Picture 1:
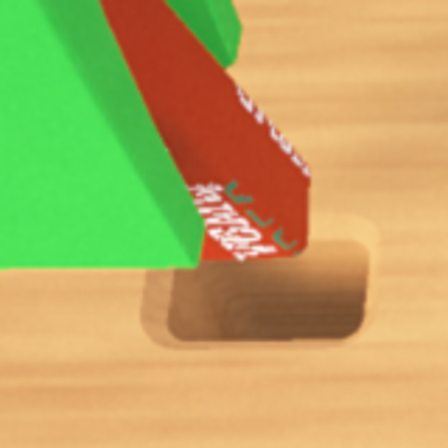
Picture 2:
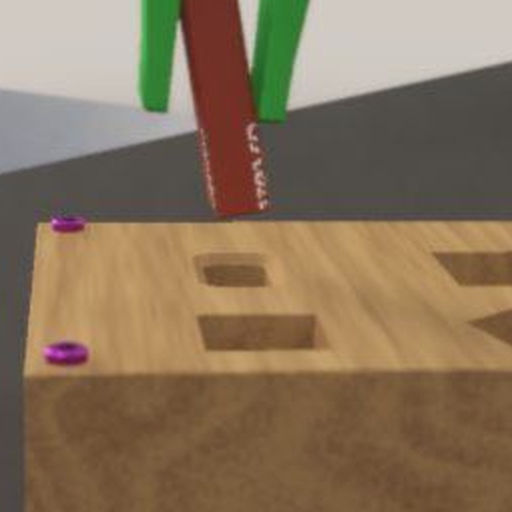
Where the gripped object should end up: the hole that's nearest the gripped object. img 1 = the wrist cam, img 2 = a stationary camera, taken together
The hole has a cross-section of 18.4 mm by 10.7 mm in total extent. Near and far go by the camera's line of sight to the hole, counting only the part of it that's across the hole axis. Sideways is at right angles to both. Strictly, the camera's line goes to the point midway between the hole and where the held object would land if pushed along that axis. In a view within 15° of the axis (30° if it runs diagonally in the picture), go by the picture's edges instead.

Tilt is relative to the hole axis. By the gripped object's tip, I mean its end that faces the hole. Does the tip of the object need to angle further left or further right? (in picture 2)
Further left
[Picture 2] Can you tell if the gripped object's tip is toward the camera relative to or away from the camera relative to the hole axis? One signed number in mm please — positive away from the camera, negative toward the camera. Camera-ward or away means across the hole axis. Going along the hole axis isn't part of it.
0
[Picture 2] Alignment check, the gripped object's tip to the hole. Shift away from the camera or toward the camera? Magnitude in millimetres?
0 mm
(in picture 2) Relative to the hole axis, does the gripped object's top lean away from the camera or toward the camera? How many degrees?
away, 0.6°
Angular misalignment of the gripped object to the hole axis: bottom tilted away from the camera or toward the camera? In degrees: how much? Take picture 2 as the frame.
toward, 0.6°
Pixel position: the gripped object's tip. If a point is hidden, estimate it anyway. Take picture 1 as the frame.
(215, 212)
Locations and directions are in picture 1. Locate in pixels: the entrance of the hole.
(262, 280)
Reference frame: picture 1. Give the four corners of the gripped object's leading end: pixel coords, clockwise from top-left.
(126, 170), (308, 163), (305, 254), (122, 260)
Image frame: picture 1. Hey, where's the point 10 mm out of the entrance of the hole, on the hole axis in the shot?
(216, 217)
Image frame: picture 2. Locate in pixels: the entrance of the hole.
(238, 269)
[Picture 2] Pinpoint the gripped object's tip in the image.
(239, 205)
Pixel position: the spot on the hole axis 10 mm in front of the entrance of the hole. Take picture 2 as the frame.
(239, 209)
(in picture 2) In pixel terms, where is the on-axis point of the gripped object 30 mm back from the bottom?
(210, 22)
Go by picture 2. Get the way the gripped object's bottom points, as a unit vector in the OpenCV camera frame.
[0.16, 0.96, 0.21]
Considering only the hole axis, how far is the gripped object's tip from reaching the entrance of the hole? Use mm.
11 mm
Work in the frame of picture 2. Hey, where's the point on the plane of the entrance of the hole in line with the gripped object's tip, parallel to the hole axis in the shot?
(238, 269)
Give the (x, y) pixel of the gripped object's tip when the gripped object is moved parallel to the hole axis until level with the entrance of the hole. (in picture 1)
(264, 280)
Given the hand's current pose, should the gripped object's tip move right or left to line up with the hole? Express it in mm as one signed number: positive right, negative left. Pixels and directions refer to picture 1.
0
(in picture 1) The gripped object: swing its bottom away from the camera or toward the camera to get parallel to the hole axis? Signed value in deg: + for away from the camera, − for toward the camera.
-7.1
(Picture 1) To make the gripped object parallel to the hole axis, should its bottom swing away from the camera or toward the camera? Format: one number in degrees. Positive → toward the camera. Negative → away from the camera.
+7.1
